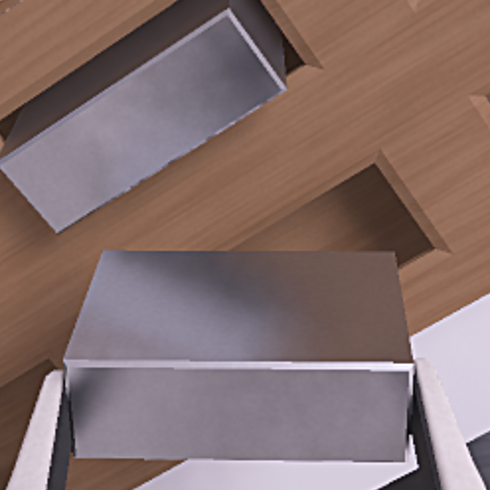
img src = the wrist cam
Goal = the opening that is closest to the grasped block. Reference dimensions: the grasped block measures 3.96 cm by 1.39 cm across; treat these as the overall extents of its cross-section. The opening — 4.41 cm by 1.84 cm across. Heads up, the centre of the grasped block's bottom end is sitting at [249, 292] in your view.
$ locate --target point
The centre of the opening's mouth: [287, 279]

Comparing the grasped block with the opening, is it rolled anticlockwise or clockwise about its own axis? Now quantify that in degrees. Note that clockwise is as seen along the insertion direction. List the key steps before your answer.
Across its leading end, its midline runs from [111, 292] to [388, 293]
Matched to the opening, that would run from [138, 355] to [367, 225]
So it's rolled about 33° clockwise
So: clockwise, 33°

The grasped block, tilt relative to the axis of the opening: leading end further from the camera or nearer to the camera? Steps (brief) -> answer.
Leading end at [249, 292]
20 mm back along its center line: [241, 380]
If it were straight, that would be at [250, 384]
The difference has a component of 3.7 px nearer to the camera
At about 6.75 px/mm, that's 3.7 / 6.75 = 0.5 mm
Its back end leans asin(0.5 / 20) = 1° that way, so its leading end points further from the camera
So: further

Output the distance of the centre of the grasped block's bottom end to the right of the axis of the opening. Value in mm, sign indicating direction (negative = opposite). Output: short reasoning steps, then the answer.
Leading end at [249, 292], opening at [287, 279]
Gap along the axis ≈ 17.7 mm
Pushed straight in, it lands at [248, 229]
Its miss has a component of 36.4 px to the left
Scale that way ≈ 6.39 px/mm
Offset = 36.4 / 6.39 = 5.7 mm
So: -5.7

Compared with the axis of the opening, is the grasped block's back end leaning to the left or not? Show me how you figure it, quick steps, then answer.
Leading end at [249, 292]
20 mm back along its center line: [241, 380]
If it were straight, that would be at [250, 384]
The difference has a component of 8.6 px to the left
At about 8.29 px/mm, that's 8.6 / 8.29 = 1.0 mm
Its back end leans asin(1.0 / 20) = 3° that way, so its leading end points to the right
So: yes

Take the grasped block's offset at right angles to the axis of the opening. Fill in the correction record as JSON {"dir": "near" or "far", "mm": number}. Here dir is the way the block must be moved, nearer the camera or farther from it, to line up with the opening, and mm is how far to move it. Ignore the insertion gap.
{"dir": "far", "mm": 9.3}

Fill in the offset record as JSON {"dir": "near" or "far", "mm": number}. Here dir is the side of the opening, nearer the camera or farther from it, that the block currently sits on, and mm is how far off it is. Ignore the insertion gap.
{"dir": "near", "mm": 9.3}
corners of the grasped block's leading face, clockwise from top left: [108, 251], [390, 253], [387, 333], [114, 330]
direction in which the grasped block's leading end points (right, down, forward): [0.04, -0.38, 0.92]
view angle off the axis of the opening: 32°
